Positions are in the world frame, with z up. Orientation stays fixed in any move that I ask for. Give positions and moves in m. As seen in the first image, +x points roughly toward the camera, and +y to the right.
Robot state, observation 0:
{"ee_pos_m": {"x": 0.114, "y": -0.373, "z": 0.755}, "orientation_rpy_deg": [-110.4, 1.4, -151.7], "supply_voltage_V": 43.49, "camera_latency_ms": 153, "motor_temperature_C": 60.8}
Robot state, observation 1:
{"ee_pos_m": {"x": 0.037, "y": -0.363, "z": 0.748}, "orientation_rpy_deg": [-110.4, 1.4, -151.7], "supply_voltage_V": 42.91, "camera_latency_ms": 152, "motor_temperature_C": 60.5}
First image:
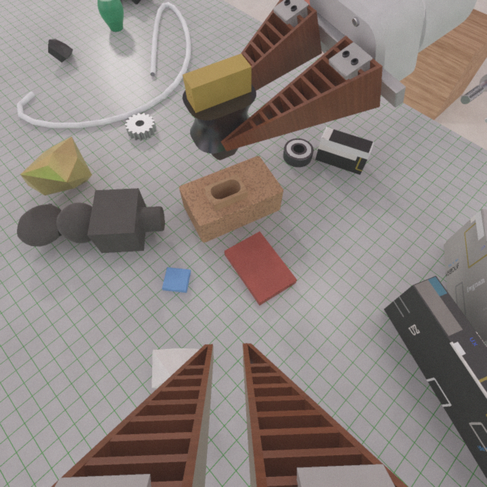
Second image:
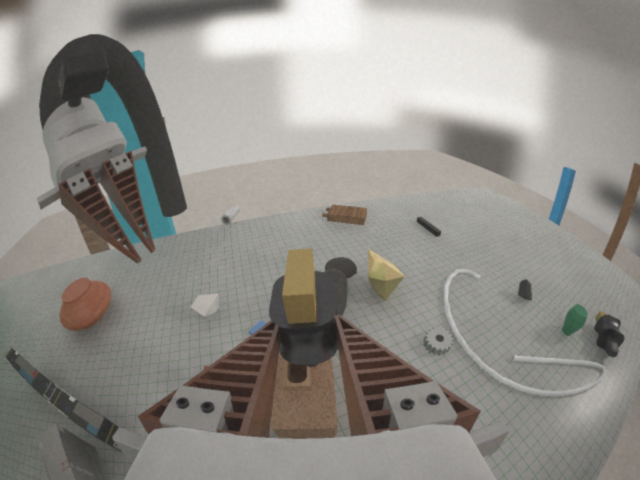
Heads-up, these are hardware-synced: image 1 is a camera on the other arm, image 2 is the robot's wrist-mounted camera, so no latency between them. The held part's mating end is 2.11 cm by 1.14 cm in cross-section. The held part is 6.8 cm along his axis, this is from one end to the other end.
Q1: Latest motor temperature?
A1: 60.5 C

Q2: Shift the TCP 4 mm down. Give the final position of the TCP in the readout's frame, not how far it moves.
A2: {"x": 0.037, "y": -0.363, "z": 0.744}

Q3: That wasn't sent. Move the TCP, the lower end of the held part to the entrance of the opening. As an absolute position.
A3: {"x": 0.050, "y": -0.363, "z": 0.723}
